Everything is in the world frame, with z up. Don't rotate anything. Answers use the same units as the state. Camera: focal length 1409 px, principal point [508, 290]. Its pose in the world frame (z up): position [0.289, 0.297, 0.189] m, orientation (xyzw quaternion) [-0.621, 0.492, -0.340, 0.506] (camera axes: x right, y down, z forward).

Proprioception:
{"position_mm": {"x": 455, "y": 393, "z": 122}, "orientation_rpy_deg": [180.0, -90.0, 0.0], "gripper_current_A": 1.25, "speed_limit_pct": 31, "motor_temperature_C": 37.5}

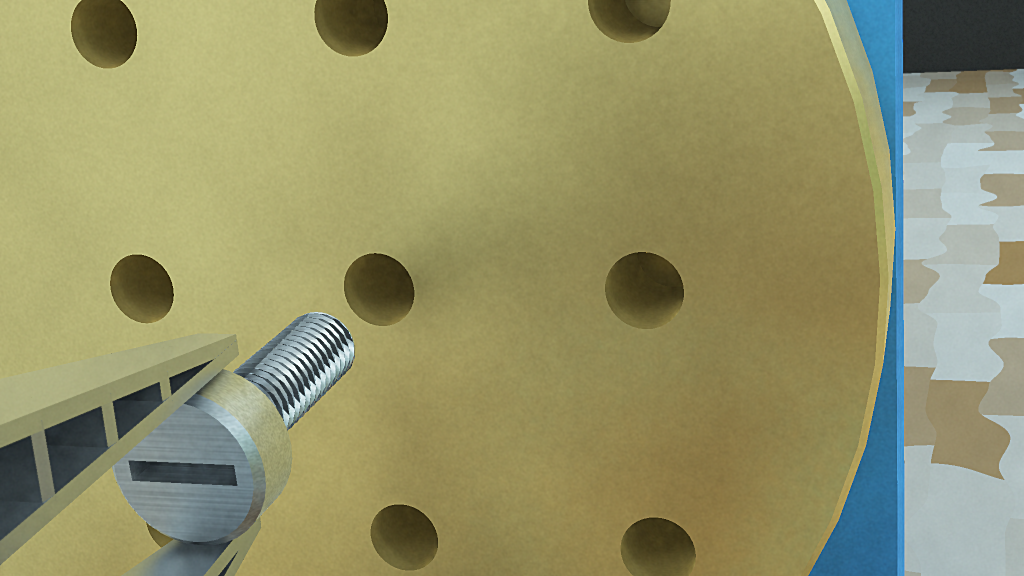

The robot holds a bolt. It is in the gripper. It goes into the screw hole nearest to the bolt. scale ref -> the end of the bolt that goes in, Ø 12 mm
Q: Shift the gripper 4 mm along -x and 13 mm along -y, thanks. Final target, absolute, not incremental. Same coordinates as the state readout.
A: {"x": 451, "y": 380, "z": 122}

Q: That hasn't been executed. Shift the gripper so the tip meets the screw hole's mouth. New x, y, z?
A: {"x": 473, "y": 390, "z": 126}
